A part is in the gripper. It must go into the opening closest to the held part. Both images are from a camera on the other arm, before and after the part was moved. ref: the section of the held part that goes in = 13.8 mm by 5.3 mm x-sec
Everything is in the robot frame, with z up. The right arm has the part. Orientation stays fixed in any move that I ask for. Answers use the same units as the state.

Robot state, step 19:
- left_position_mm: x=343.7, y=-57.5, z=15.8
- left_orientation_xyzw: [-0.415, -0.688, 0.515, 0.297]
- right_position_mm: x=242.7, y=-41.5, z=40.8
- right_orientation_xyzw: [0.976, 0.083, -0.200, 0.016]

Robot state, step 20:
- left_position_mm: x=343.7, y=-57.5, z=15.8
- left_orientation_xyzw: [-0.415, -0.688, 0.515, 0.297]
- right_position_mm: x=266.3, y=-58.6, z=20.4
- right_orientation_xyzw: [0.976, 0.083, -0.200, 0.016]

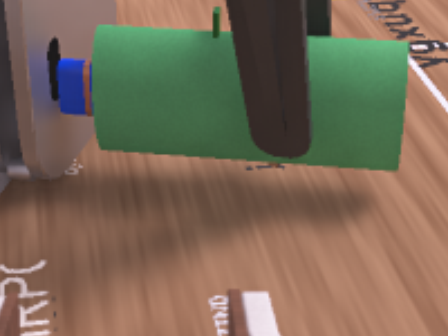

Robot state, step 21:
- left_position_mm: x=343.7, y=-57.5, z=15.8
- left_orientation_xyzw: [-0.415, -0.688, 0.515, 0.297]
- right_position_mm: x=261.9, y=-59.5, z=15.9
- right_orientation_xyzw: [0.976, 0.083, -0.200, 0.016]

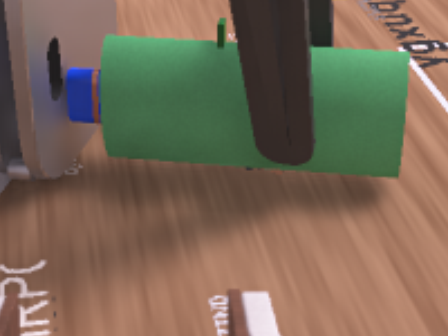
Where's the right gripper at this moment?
x=261.9, y=-59.5, z=15.9

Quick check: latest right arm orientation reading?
[0.976, 0.083, -0.200, 0.016]

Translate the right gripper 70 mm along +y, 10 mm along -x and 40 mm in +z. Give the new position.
x=251.9, y=10.5, z=55.9
